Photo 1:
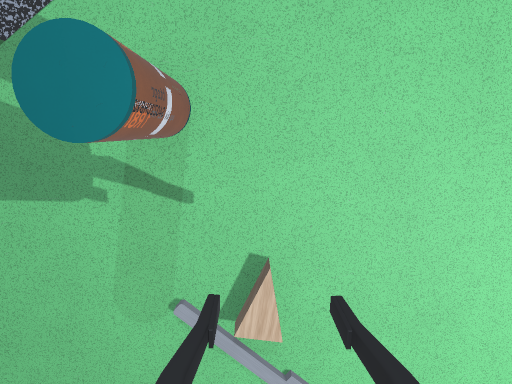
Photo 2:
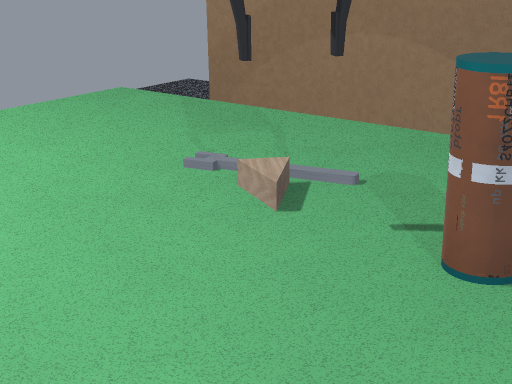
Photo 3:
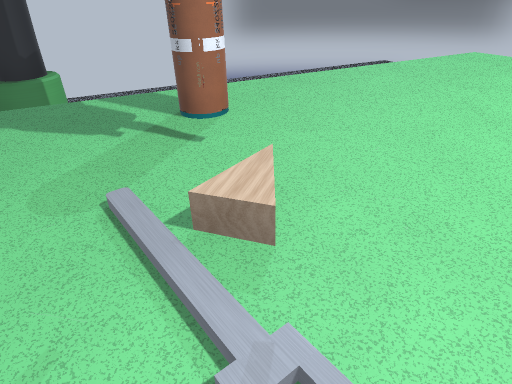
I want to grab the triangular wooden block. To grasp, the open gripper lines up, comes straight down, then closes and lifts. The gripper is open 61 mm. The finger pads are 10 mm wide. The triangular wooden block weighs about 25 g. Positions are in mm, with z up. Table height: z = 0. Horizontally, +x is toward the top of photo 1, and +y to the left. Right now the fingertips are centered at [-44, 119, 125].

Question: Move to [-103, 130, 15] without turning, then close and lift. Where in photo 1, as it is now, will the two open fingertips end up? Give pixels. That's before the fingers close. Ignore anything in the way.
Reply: [220, 295] and [285, 295]

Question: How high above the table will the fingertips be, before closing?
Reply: 15 mm

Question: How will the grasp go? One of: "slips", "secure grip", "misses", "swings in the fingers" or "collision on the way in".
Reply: secure grip

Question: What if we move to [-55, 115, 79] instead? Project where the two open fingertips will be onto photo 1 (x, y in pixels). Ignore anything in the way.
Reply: [231, 280] and [317, 281]

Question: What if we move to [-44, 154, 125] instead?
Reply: [155, 304] and [266, 305]

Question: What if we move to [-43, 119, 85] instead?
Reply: [225, 269] and [315, 270]

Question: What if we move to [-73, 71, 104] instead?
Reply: [299, 325] and [393, 326]

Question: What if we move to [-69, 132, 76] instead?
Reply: [209, 297] and [293, 298]

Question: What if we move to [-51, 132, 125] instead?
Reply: [196, 314] and [305, 315]

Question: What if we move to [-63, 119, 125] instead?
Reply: [220, 333] and [328, 334]

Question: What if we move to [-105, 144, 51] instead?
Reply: [200, 320] and [273, 321]
